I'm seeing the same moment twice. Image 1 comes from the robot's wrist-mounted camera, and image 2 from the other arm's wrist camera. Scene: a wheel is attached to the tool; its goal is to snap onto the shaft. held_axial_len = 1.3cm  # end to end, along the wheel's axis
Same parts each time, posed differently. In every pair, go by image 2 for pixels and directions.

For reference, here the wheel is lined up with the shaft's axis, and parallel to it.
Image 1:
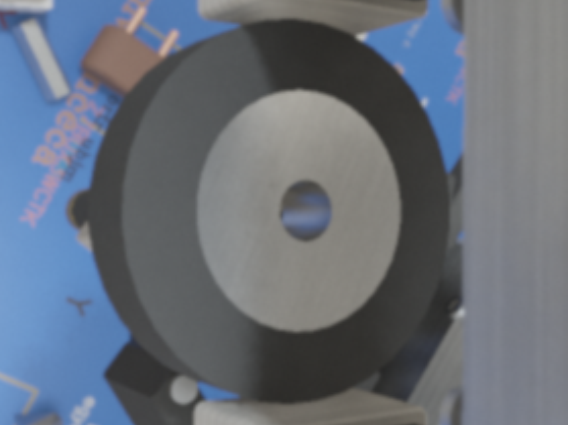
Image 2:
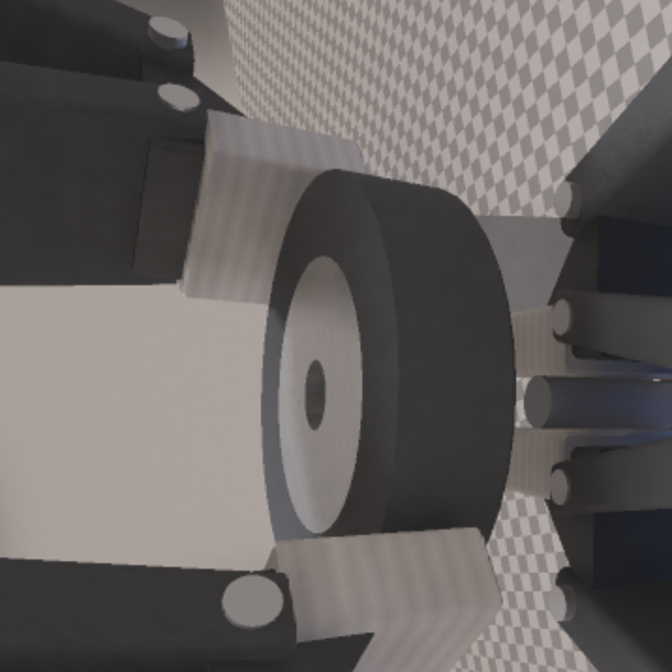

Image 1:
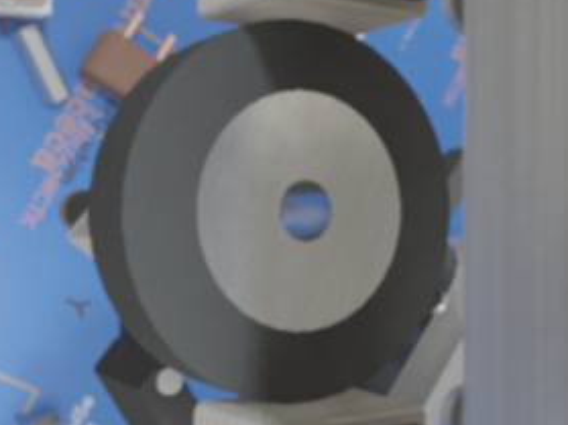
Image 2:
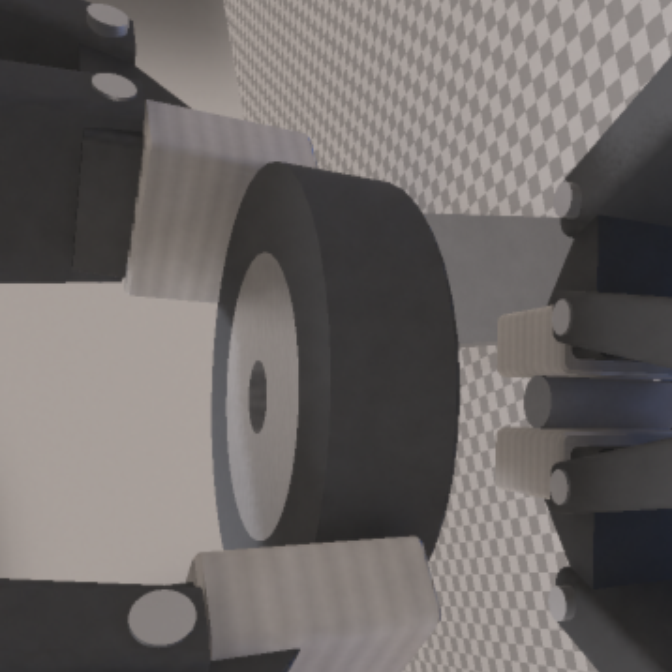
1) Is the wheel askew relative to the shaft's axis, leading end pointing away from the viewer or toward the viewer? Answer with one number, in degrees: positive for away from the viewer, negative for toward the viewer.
0
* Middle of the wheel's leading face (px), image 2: (368, 400)
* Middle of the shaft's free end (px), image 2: (537, 401)
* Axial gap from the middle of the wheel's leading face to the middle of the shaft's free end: 25.0 mm

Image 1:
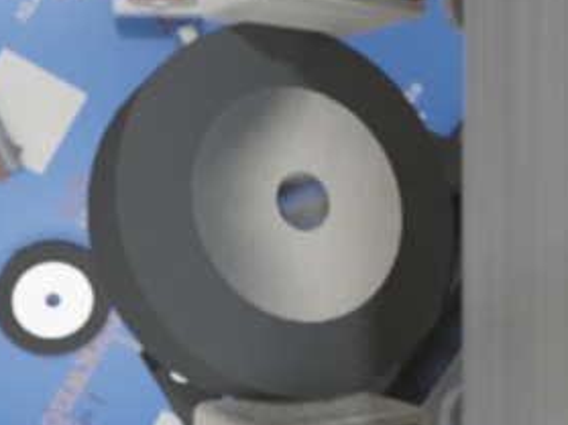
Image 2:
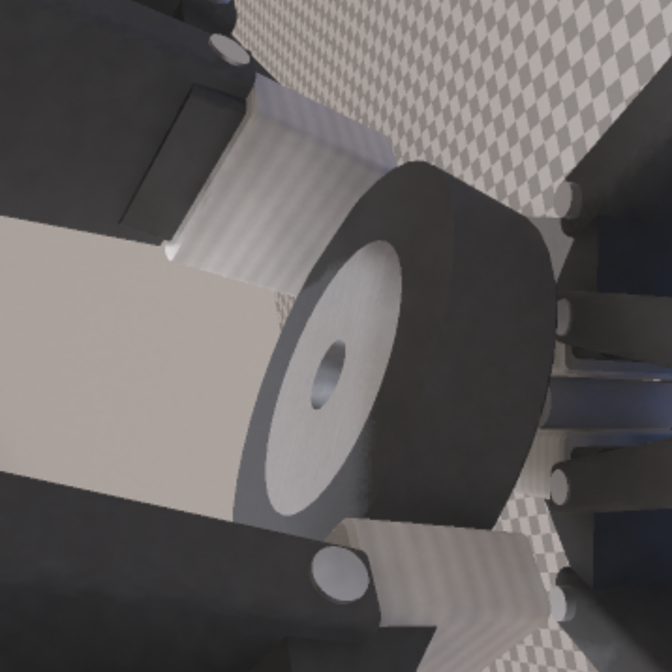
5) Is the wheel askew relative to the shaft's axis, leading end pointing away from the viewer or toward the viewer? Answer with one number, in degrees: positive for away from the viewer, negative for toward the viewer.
+2
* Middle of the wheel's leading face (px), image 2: (428, 410)
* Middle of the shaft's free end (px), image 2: (537, 401)
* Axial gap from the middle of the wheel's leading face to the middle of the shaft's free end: 19.1 mm

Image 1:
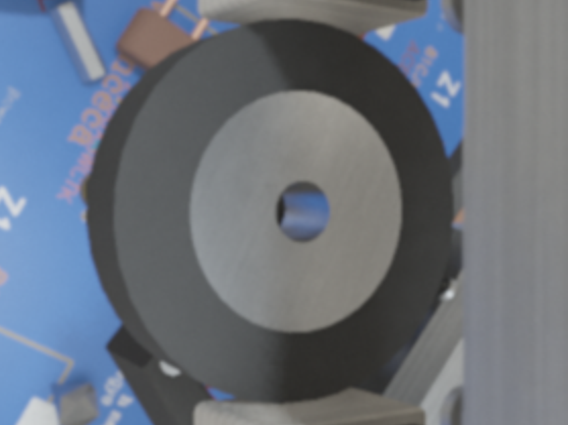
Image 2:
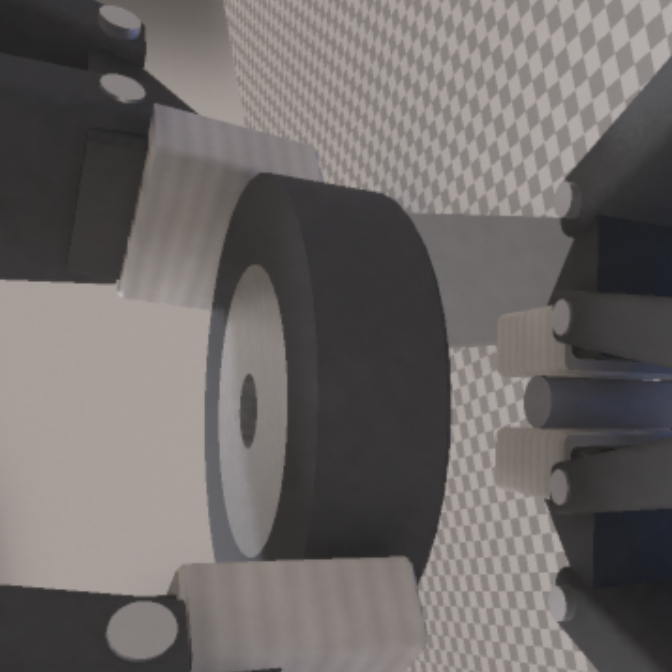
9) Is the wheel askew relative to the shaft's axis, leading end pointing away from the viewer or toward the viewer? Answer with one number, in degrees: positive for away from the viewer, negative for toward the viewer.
0
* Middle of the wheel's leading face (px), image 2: (361, 413)
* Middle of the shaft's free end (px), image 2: (537, 401)
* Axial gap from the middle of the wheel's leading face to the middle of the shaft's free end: 26.2 mm

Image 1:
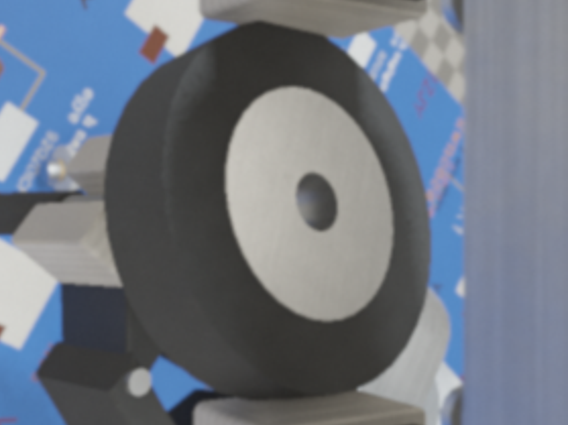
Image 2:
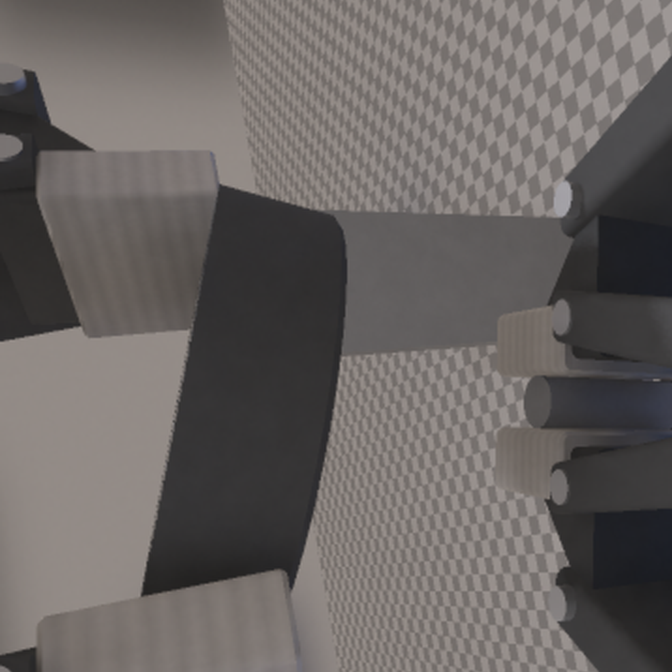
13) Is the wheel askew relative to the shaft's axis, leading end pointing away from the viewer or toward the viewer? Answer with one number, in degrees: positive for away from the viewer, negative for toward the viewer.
-8
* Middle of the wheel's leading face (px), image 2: (293, 428)
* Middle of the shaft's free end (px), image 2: (537, 401)
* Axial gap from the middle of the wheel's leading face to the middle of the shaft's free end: 32.9 mm
